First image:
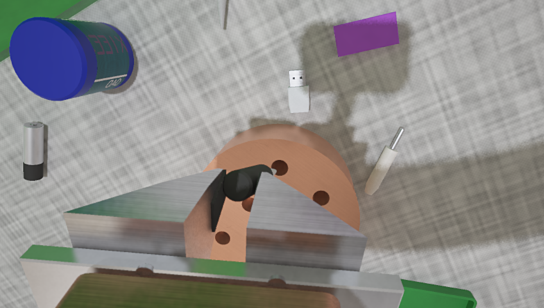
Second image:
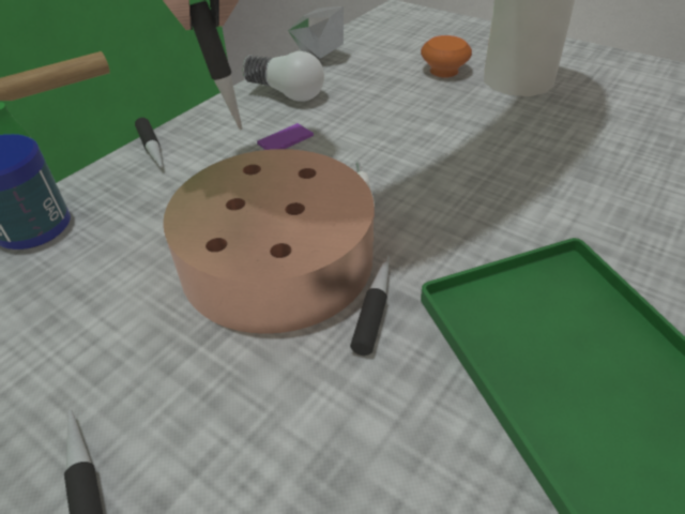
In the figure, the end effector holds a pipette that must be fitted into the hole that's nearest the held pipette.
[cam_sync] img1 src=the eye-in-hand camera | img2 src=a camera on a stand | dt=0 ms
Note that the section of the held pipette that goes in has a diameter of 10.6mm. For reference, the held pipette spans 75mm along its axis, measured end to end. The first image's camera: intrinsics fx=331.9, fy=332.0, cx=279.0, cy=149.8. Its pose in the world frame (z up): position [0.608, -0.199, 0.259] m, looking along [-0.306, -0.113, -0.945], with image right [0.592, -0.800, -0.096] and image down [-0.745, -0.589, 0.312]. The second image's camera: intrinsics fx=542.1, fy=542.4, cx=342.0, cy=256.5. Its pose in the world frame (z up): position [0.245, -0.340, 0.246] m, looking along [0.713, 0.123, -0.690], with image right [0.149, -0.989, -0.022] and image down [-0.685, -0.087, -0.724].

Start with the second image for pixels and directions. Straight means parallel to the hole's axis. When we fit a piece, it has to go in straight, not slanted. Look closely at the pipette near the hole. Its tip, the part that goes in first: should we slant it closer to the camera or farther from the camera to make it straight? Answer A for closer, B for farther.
B

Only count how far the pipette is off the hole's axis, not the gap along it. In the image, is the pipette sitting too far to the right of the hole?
No

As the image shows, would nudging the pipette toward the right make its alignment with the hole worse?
No

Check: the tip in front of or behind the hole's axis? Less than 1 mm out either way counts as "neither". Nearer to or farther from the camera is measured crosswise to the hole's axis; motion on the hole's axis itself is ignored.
Behind
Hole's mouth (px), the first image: (279, 167)
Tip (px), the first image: (274, 171)
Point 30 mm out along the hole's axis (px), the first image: (274, 185)
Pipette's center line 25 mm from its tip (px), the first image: (265, 174)
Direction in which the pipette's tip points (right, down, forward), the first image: [0.19, -0.02, 0.98]
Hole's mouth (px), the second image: (251, 169)
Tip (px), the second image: (241, 129)
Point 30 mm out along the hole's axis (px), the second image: (245, 128)
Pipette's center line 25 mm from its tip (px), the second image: (227, 90)
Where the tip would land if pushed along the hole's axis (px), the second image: (246, 163)
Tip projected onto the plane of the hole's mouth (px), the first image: (278, 157)
